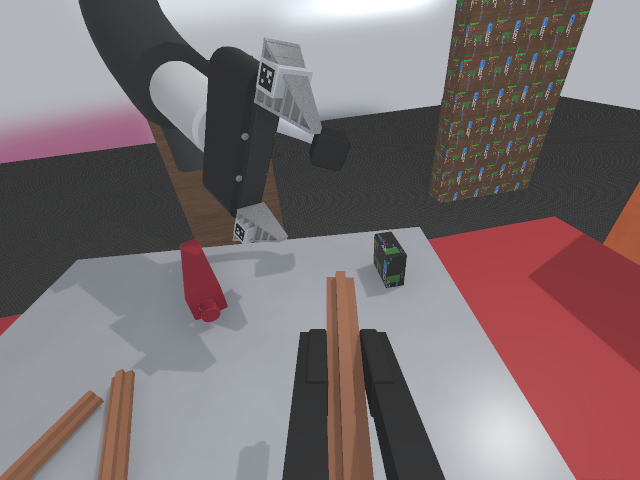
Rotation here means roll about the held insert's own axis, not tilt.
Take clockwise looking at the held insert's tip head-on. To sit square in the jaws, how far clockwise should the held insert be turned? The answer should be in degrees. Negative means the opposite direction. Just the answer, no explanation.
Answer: 0
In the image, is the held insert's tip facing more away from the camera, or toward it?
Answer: away
